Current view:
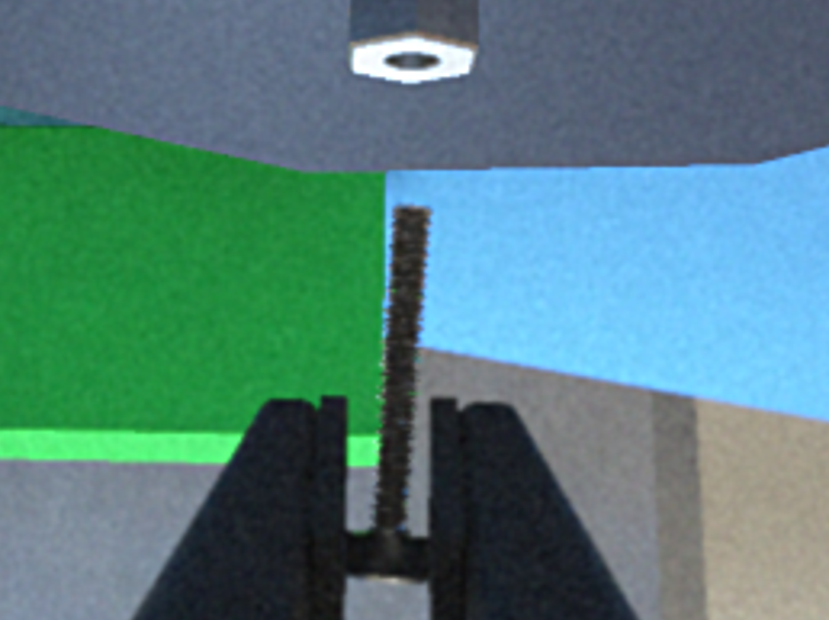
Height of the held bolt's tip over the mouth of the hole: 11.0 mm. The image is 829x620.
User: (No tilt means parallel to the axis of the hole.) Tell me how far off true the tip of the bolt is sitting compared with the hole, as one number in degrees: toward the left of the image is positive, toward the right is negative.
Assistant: -3.9°

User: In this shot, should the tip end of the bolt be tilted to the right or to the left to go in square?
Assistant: It should be tilted to the left.
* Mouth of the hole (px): [412, 61]
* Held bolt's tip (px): [412, 207]
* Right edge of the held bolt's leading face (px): [433, 209]
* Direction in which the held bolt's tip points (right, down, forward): [0.08, -0.96, 0.26]
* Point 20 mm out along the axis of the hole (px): [411, 339]
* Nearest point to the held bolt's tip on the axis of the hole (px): [411, 210]
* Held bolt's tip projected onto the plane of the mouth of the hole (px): [412, 57]
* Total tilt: 6.0 deg
